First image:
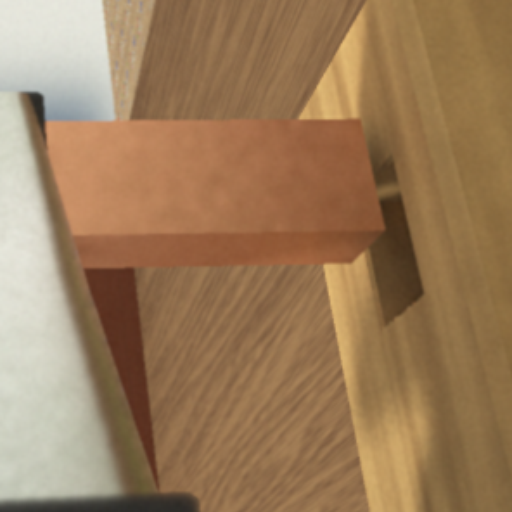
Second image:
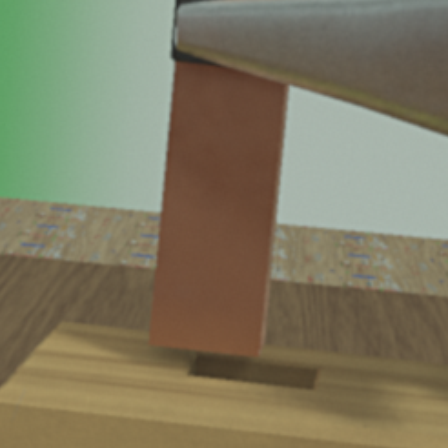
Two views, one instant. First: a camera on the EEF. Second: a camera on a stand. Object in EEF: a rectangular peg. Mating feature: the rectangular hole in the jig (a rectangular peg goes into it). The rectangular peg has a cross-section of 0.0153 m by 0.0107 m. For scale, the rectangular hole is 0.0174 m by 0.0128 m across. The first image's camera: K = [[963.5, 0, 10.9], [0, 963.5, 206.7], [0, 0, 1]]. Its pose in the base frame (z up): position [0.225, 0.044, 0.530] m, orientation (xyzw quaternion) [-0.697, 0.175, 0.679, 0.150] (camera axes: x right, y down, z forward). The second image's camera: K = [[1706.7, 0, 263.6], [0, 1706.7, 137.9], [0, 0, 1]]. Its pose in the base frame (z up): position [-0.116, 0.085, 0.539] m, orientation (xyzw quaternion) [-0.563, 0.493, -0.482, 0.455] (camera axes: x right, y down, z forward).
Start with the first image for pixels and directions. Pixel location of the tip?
x=356, y=192
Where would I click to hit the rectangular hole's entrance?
x=386, y=244
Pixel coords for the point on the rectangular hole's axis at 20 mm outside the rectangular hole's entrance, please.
x=227, y=248
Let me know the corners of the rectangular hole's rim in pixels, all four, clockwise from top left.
x=391, y=158, x=422, y=292, x=381, y=326, x=355, y=202
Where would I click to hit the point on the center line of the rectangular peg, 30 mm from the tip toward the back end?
x=122, y=195
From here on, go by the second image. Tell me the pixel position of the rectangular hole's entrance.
x=253, y=370
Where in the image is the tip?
x=207, y=343
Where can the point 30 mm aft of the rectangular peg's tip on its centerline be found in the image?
x=227, y=130
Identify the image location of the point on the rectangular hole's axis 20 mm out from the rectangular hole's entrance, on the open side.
x=267, y=229
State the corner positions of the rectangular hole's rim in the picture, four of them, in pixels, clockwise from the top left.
x=197, y=352, x=318, y=365, x=313, y=389, x=185, y=374
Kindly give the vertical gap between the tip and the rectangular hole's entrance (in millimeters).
2.8 mm
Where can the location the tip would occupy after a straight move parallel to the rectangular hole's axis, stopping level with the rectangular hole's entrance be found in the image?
x=206, y=363
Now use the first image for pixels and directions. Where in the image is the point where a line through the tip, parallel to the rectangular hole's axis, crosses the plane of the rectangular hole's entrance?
x=378, y=191
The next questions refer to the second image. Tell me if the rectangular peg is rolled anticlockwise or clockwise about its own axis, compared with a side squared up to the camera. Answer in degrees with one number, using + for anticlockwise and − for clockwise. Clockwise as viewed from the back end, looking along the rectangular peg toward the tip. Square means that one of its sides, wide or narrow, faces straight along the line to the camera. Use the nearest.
-5
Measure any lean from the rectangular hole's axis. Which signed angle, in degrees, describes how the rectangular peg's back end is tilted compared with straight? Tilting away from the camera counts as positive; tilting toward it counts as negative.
+2°
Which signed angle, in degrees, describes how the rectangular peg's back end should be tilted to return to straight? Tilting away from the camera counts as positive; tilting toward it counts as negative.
-2°
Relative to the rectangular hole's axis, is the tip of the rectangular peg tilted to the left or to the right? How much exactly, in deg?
0°
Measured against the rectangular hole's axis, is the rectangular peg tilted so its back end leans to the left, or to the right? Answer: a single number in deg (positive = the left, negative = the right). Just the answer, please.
0
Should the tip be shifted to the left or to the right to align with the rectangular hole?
right
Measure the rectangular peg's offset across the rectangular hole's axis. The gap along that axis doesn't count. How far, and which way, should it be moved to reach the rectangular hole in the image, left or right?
6.7 mm right
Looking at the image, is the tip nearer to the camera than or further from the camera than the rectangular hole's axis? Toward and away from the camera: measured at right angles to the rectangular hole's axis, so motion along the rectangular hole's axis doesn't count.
further
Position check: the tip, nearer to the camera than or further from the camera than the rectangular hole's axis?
further
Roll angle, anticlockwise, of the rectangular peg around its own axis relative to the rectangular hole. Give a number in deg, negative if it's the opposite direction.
0
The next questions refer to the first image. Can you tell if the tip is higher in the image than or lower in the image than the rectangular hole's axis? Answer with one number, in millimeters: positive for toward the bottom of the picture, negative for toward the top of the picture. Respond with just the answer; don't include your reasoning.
-6.6
